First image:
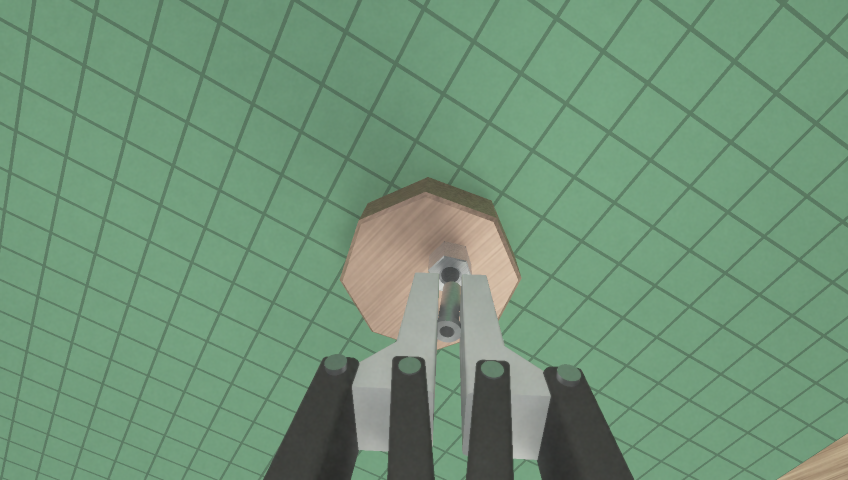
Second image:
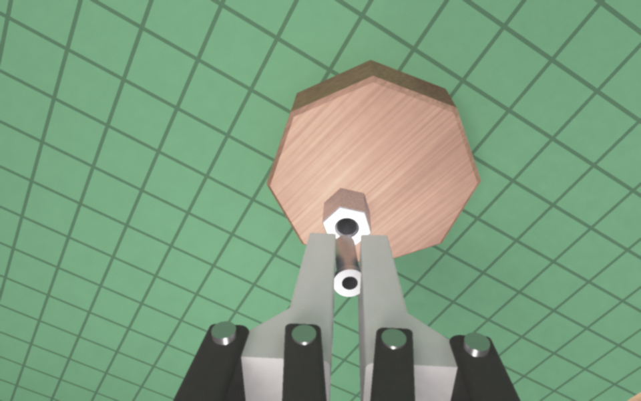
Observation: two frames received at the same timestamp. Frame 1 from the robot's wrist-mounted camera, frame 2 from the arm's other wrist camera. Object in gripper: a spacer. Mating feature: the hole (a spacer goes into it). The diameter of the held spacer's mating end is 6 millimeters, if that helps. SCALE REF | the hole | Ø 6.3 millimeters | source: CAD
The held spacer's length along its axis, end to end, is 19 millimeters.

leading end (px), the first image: (452, 289)
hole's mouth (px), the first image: (450, 276)
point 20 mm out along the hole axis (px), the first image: (450, 309)
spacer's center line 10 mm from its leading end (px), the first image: (449, 309)
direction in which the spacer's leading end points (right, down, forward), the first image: [0.13, -0.52, 0.85]
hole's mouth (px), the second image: (346, 228)
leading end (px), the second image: (344, 243)
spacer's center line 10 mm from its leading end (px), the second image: (347, 262)
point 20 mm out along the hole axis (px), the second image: (346, 270)
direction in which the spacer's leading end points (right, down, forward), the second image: [-0.02, -0.42, 0.91]
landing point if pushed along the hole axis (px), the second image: (344, 227)
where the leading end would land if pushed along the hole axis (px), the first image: (452, 276)

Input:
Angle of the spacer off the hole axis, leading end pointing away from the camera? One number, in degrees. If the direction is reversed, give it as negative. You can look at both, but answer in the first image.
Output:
-6

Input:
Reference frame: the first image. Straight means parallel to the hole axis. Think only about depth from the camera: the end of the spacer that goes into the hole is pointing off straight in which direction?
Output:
Toward the camera

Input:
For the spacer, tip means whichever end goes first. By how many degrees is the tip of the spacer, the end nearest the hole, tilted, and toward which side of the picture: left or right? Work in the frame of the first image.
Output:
4° to the right

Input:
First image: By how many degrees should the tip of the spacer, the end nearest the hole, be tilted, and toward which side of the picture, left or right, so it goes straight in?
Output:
4° to the left

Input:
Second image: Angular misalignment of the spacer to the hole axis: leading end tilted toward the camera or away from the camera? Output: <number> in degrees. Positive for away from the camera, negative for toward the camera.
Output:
6

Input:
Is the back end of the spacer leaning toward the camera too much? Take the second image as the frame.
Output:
Yes
